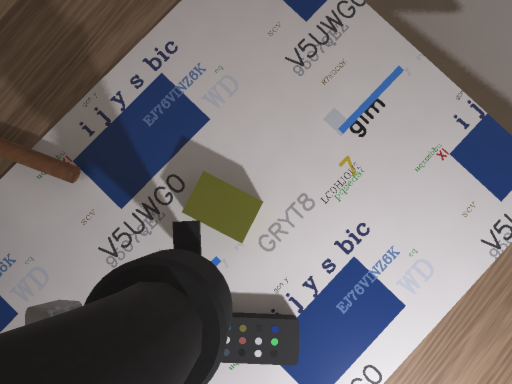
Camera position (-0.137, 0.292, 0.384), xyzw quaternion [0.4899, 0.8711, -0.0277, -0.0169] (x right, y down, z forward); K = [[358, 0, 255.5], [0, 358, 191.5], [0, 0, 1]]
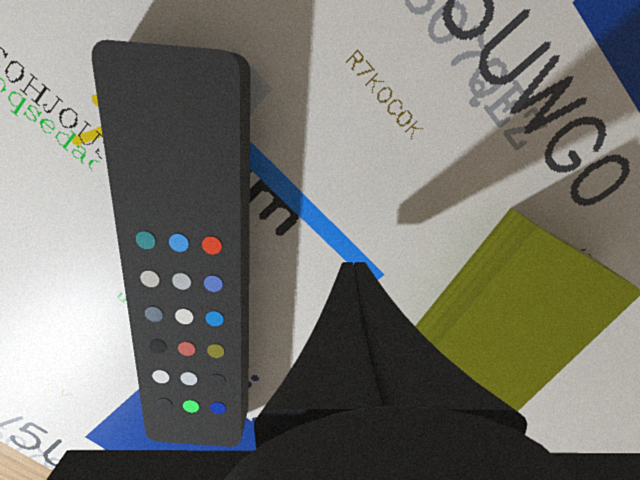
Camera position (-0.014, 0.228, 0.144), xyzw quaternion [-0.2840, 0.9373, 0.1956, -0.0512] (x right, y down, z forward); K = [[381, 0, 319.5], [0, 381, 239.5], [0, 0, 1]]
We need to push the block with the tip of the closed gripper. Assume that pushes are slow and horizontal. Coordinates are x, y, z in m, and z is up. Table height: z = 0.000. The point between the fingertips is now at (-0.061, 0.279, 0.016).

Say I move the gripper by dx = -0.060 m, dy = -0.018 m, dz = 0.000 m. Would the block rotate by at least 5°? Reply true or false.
false

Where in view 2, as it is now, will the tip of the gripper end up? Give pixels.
(504, 312)

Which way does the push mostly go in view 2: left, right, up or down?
right

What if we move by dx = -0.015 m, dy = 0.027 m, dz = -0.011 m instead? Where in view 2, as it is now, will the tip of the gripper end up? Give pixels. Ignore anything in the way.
(344, 321)
